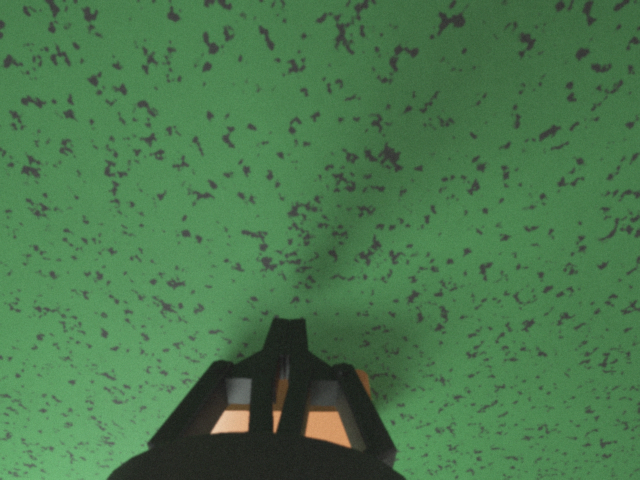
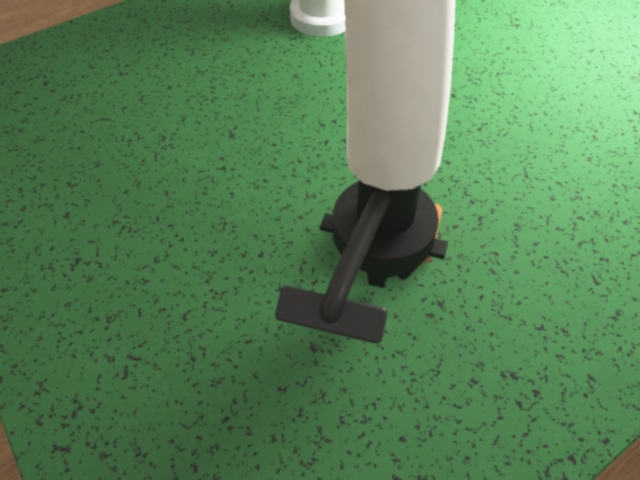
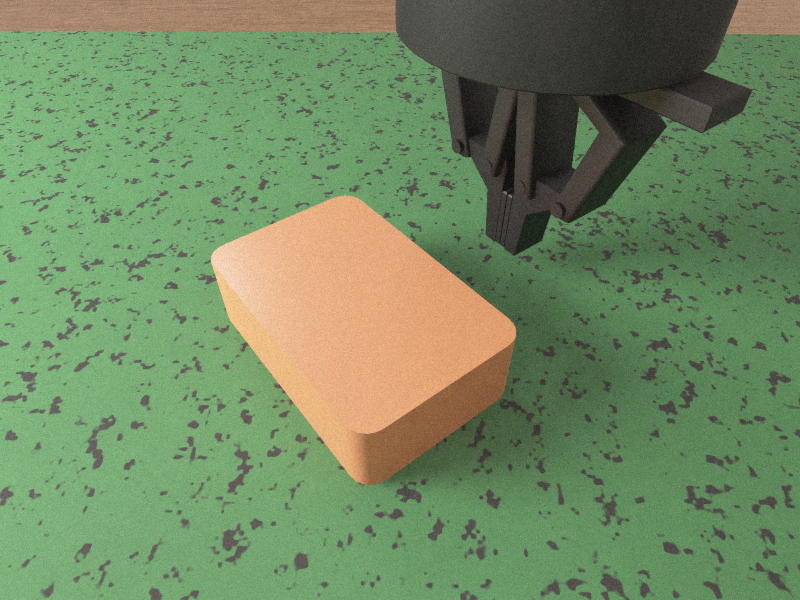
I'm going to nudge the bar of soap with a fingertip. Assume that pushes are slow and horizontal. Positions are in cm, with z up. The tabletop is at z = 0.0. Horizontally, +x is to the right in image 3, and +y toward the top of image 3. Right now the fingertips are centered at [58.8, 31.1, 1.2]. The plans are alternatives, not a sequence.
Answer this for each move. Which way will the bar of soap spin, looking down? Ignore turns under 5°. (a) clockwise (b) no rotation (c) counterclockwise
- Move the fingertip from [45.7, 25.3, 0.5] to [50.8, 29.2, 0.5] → a
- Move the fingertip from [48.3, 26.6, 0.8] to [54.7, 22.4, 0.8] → c
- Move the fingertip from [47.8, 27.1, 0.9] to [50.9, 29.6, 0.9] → a
